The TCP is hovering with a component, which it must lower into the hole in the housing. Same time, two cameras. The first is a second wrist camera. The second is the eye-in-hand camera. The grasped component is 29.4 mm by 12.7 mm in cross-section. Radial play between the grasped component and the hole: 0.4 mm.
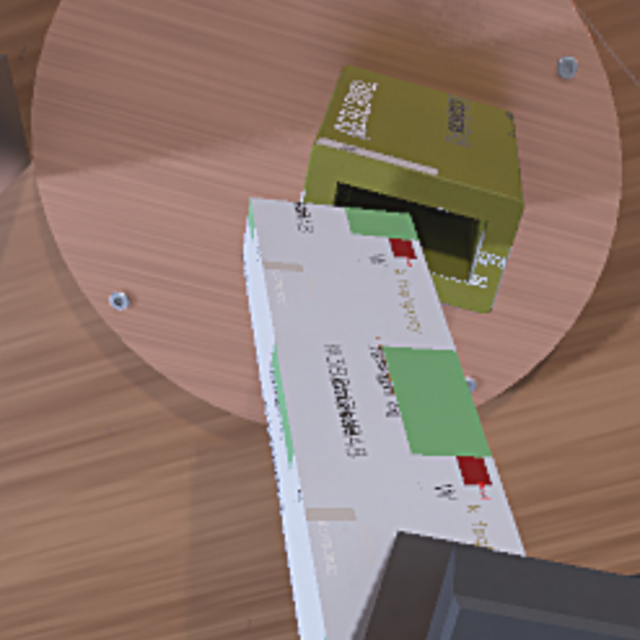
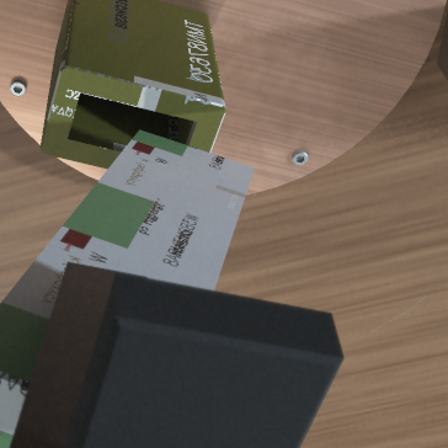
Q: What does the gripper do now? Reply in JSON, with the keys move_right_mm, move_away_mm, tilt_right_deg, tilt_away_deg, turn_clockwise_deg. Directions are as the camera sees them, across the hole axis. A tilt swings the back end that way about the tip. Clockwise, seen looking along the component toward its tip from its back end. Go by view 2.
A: {"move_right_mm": -13.8, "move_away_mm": -5.7, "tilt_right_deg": 12, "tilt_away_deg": 14, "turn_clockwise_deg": 2}
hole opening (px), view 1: [405, 233]
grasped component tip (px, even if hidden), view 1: [325, 233]
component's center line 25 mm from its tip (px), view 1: [346, 316]
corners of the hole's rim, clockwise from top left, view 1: [337, 181], [488, 221], [469, 283], [323, 245]
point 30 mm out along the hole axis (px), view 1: [397, 298]
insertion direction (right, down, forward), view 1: [-0.01, -0.56, 0.83]
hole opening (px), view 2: [132, 130]
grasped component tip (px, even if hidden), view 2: [190, 171]
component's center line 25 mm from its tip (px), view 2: [171, 206]
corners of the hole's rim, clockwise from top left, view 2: [80, 92], [197, 122], [181, 166], [67, 139]
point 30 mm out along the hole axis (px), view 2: [132, 195]
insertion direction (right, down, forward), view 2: [-0.01, -0.56, 0.83]
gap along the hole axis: 12 mm
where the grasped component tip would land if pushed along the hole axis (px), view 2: [187, 146]
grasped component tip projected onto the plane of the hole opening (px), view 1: [332, 210]
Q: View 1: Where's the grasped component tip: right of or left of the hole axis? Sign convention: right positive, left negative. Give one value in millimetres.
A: -15
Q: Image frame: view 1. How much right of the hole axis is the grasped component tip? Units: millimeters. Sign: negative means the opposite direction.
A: -15
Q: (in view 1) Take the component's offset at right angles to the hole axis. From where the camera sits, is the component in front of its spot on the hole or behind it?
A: in front
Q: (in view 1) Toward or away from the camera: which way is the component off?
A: Toward the camera
